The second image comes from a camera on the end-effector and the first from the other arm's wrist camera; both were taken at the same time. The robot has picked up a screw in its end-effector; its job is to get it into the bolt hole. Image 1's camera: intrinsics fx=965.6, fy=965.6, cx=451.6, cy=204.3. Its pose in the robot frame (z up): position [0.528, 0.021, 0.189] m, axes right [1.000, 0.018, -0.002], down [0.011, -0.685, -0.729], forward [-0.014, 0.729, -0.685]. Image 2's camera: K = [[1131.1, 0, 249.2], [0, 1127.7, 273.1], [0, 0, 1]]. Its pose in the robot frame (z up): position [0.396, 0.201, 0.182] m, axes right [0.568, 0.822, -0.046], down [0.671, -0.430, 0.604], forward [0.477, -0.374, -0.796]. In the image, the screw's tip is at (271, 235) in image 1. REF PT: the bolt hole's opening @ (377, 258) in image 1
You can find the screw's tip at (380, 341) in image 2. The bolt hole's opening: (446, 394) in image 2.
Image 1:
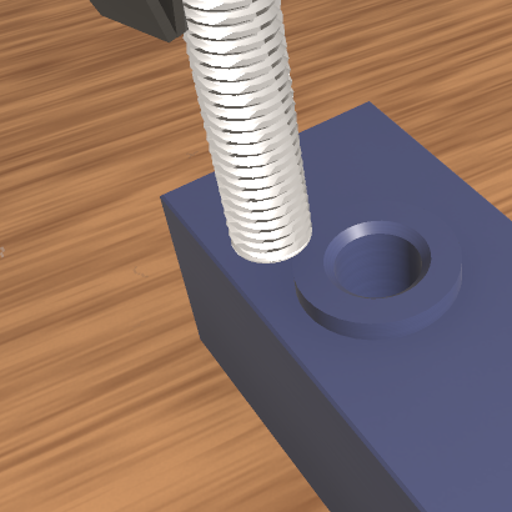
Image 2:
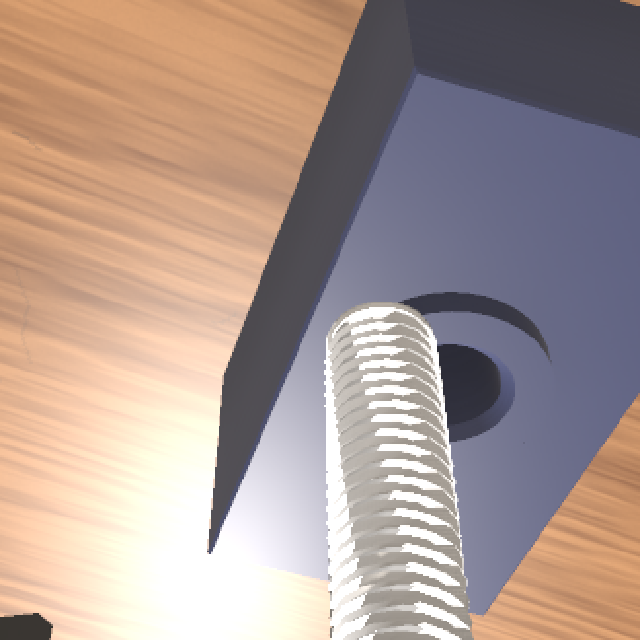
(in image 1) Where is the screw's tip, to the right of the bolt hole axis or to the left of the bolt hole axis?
Left
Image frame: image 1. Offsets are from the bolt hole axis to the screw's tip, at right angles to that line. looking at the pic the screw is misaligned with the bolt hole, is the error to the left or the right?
to the left
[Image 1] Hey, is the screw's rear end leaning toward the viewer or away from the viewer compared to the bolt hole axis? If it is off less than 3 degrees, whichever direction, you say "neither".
neither
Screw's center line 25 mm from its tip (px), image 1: (253, 134)
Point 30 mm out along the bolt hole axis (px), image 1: (368, 139)
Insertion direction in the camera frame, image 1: [0.00, 0.73, 0.68]
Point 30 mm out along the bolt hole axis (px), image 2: (467, 546)
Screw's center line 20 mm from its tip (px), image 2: (387, 441)
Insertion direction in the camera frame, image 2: [0.05, -0.60, 0.80]
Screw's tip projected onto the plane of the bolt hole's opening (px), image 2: (378, 312)
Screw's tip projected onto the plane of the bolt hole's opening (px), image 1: (276, 259)
